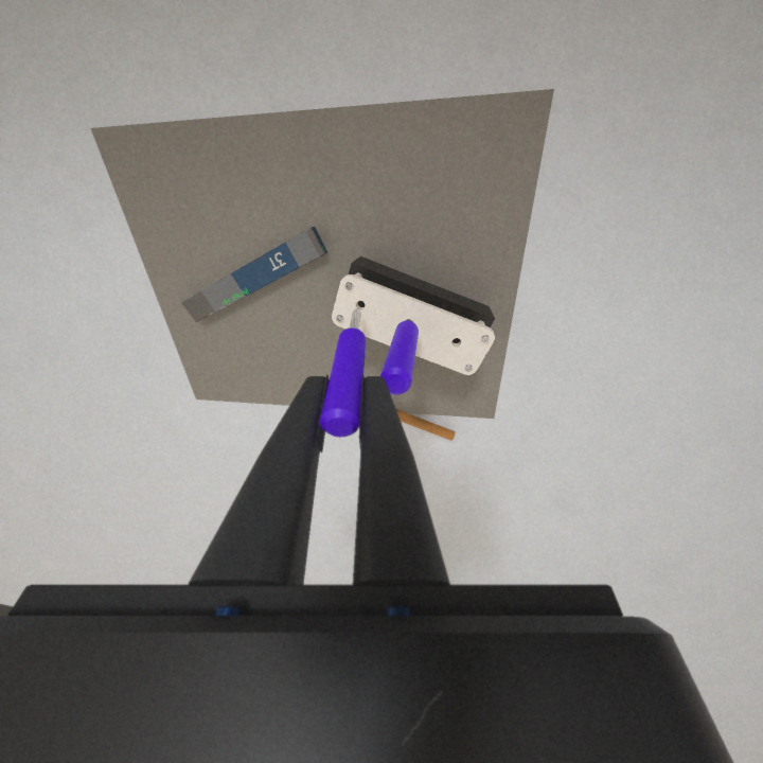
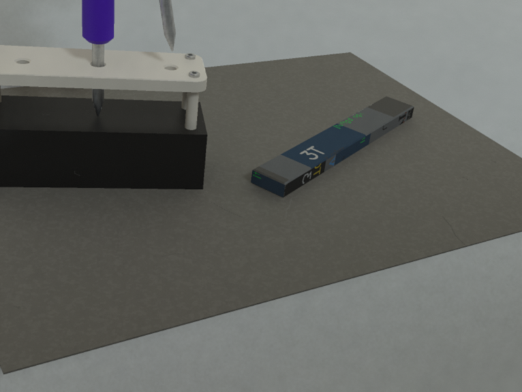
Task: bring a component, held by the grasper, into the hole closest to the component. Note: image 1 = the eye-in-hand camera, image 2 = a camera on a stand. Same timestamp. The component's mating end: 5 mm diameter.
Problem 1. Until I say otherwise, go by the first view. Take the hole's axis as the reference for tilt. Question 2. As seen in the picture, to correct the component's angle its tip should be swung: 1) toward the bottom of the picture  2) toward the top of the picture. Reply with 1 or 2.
1
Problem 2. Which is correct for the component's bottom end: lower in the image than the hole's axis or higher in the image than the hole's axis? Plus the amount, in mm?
Higher, 0.7 mm
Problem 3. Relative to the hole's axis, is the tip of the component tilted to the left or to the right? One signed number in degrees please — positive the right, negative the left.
-9
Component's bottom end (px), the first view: (357, 308)
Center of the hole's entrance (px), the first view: (360, 305)
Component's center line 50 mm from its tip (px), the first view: (350, 355)
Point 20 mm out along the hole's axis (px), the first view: (352, 316)
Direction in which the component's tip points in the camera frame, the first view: [0.00, -0.60, 0.80]
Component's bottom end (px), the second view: (172, 50)
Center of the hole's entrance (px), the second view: (170, 67)
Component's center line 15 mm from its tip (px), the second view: (167, 16)
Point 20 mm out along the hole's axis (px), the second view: (173, 22)
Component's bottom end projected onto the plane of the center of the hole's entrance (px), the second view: (171, 67)
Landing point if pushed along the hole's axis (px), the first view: (360, 304)
